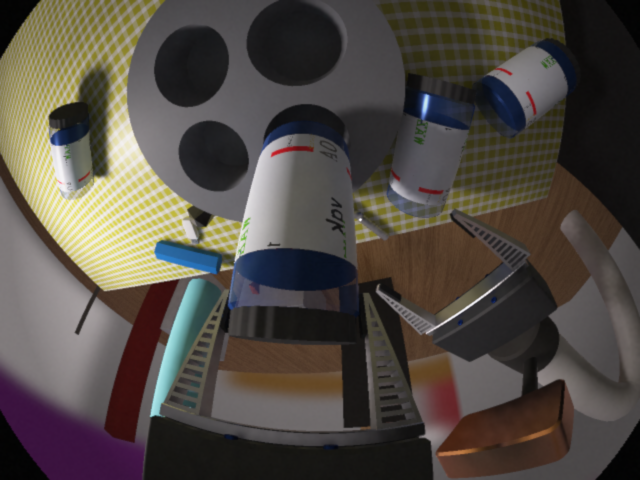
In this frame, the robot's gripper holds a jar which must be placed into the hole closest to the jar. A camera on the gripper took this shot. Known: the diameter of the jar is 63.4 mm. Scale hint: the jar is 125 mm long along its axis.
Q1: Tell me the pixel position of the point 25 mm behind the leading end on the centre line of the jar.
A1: x=303, y=179
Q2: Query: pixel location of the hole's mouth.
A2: x=306, y=146
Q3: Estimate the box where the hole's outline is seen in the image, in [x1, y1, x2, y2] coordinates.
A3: [263, 103, 350, 183]
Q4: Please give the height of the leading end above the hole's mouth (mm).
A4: 10.6
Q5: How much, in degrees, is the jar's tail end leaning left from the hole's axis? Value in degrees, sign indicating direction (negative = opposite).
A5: -3
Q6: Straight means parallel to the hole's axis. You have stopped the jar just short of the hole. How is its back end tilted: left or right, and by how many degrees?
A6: Right, 3°
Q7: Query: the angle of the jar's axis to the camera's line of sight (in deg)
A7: 41
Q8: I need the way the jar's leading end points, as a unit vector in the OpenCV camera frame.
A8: [0.01, -0.87, 0.49]
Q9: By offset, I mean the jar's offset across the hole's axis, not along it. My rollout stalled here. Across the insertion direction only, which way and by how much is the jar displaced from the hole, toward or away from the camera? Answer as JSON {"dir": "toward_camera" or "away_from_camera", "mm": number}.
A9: {"dir": "away_from_camera", "mm": 3.0}
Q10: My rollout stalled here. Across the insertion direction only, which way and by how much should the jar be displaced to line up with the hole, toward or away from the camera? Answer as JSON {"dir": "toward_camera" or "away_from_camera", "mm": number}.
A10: {"dir": "toward_camera", "mm": 3.0}
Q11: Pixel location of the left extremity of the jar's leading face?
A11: x=265, y=150
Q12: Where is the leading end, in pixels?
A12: x=305, y=155
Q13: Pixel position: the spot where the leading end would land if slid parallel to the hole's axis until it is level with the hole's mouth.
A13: x=306, y=150
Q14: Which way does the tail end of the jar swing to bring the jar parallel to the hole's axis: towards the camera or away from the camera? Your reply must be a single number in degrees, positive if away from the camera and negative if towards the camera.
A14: -18
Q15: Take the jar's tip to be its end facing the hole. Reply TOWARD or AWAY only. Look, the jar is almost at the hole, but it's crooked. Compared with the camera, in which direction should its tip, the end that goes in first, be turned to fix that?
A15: AWAY
